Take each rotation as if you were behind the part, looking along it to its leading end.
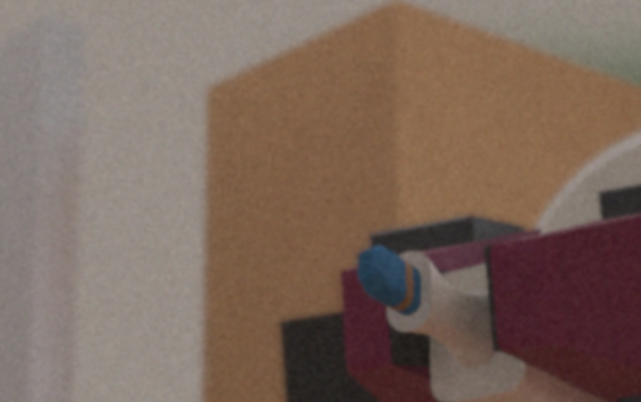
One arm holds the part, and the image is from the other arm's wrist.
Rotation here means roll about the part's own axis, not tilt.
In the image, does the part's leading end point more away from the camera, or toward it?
toward
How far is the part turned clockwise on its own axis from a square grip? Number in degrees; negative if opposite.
+4
